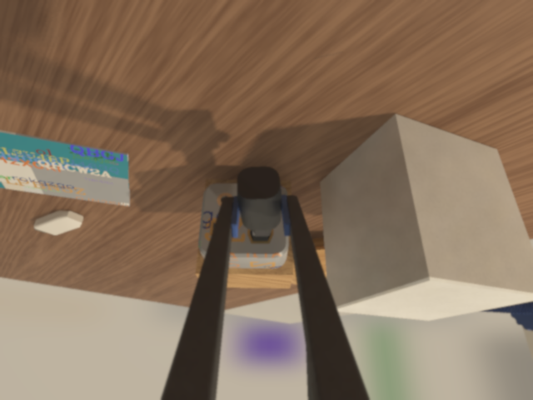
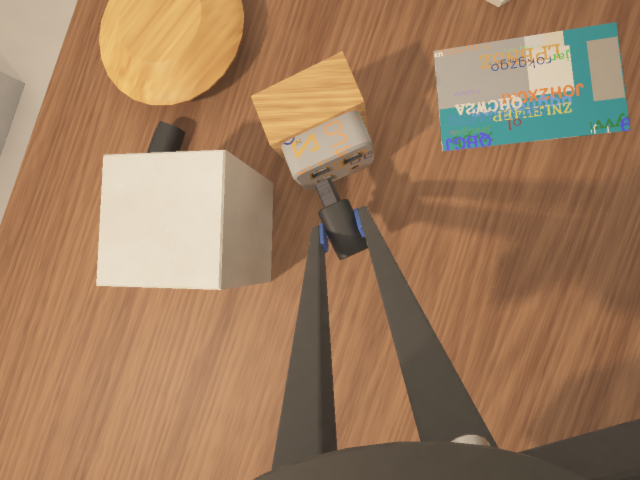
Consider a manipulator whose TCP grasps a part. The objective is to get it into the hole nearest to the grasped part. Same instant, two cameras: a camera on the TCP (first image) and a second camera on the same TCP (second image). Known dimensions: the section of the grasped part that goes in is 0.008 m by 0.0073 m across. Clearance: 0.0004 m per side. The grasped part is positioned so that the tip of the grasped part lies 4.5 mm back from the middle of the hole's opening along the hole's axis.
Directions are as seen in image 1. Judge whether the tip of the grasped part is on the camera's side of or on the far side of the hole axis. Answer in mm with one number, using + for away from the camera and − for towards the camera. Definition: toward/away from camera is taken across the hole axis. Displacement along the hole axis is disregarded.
-0.1
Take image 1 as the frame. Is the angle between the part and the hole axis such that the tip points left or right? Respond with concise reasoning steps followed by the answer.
Tip at [262, 228]
30 mm back along its center line: [259, 190]
If it were straight, that would be at [261, 192]
The difference has a component of 2.7 px left
At about 3.02 px/mm, that's 2.7 / 3.02 = 0.9 mm
Its tail end leans asin(0.9 / 30) = 2° that way, so its tip points right
=> Right
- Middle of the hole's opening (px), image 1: [260, 232]
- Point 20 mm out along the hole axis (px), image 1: [259, 211]
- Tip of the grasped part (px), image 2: [322, 182]
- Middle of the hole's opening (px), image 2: [320, 172]
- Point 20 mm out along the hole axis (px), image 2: [336, 213]
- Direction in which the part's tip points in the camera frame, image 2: [-0.40, -0.91, 0.11]
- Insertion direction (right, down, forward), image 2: [-0.36, -0.92, 0.13]
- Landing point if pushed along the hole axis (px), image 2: [318, 173]
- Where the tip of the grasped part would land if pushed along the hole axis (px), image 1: [262, 232]
